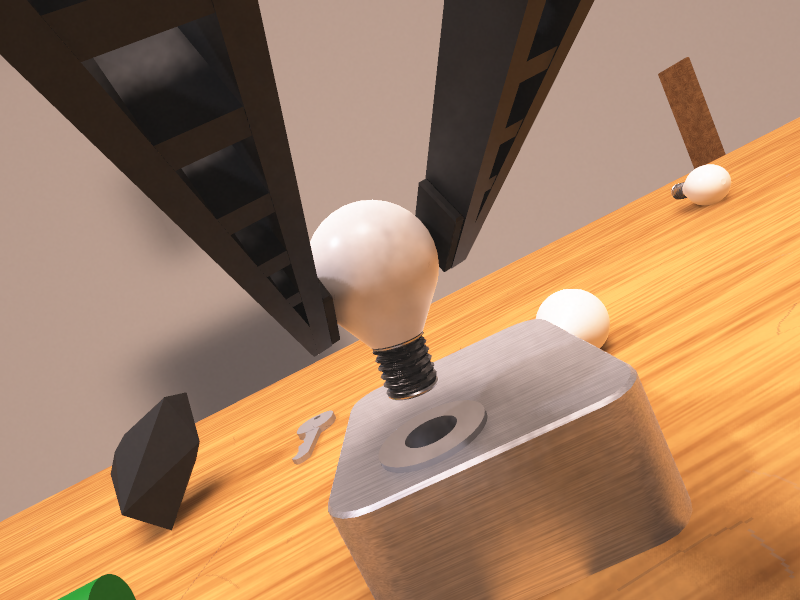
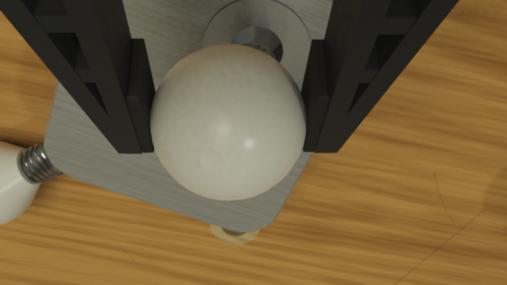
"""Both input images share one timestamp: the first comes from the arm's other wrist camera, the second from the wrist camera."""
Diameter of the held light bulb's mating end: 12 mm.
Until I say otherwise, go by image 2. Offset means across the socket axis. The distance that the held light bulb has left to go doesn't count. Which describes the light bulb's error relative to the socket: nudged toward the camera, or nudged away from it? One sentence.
It's nudged toward the camera.
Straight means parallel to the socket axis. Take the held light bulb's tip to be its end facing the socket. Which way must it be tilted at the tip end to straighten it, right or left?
left
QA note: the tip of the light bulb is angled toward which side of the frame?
Right
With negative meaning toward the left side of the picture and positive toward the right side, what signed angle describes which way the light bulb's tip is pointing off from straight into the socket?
+6°
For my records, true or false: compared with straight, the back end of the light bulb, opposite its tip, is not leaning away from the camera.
True
